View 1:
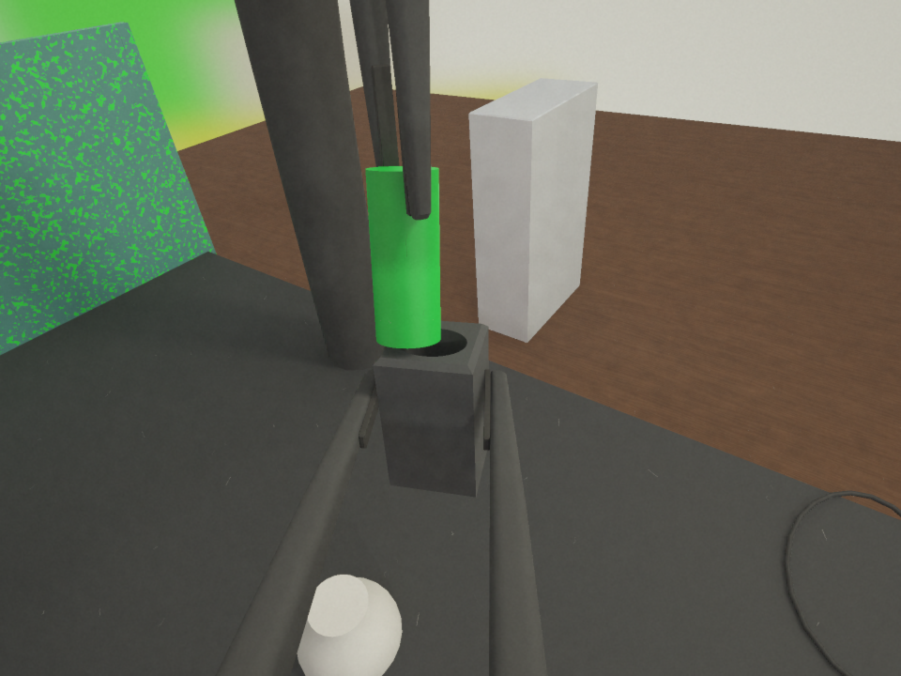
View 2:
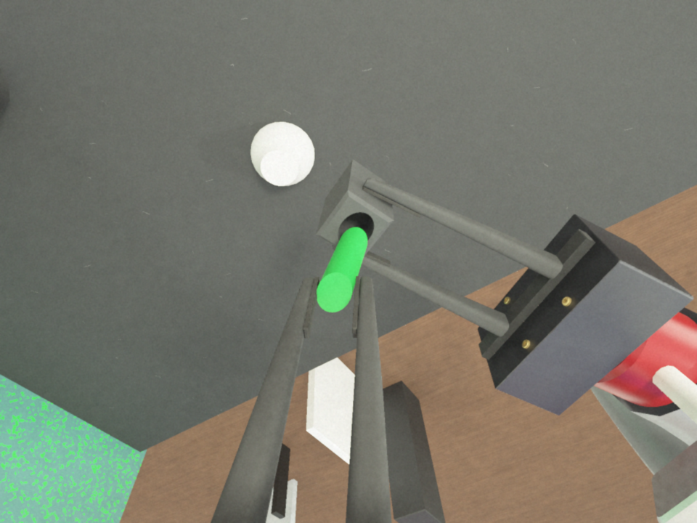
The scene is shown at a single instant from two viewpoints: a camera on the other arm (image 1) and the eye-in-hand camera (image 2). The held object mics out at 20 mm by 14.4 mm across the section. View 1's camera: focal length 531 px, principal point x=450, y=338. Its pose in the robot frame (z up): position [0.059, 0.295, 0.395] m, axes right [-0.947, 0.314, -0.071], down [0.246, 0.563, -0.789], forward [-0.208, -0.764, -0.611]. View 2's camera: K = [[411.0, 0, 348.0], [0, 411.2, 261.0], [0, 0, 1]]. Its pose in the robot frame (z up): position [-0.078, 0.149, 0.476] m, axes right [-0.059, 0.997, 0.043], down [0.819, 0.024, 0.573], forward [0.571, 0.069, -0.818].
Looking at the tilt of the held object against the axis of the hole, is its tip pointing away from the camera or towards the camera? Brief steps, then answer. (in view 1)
If it were straight, the held object would be seen about 59° from end-on
It's seen about 67° from end-on
Its back end leans 67 - 59 = 8° away from the camera, so its tip points towards the camera
Answer: Towards

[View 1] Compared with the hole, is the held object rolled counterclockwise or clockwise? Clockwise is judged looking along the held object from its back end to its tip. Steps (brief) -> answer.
Across its tip, its midline runs from x=376, y=339 to x=440, y=338
Matched to the hole, that would run from x=378, y=336 to x=439, y=341
So it's rolled about 14° counterclockwise
Answer: Counterclockwise

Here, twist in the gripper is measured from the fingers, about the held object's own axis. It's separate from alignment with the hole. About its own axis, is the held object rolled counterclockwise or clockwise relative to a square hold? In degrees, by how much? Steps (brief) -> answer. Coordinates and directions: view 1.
Across its tip, its midline runs from x=376, y=339 to x=440, y=338
Square in the fingers, that would run from x=378, y=344 to x=437, y=333
So it's rolled about 23° clockwise
Answer: Clockwise, 23 degrees

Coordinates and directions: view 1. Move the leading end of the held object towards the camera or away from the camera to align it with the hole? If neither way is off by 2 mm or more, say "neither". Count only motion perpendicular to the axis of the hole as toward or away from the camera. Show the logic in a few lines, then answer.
View 1: tip at x=408, y=338, hole at x=431, y=341
View 2: tip at x=352, y=244, hole at x=355, y=230
Let g be the gap along the axis, d the offset away from view 1's camera, and s the offset to the right in view 1
s ≈ -7.1 mm
In view 1 it looks 1.4 mm out along the axis: 0.85 g + 0.52 d + 0.01 s = 1.4
In view 2 it looks -0.8 mm across the axis (right is positive): -0.98 d + 0.21 s = -0.8
Solving: g = 2.2 mm, d = -0.7 mm
Answer: neither

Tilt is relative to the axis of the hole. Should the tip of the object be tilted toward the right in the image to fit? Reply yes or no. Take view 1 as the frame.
yes

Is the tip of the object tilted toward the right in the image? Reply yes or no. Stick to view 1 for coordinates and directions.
no
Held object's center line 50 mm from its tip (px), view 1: x=402, y=170
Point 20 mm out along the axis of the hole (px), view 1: x=427, y=283
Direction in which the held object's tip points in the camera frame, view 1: [0.00, 0.92, 0.40]
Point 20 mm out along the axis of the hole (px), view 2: x=354, y=249
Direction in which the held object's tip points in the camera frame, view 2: [0.16, -0.43, 0.89]
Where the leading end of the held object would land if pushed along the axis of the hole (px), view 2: x=353, y=242
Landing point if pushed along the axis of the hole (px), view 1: x=409, y=344

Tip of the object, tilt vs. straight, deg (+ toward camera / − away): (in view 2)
-4°

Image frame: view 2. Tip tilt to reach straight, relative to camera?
4° toward the camera.
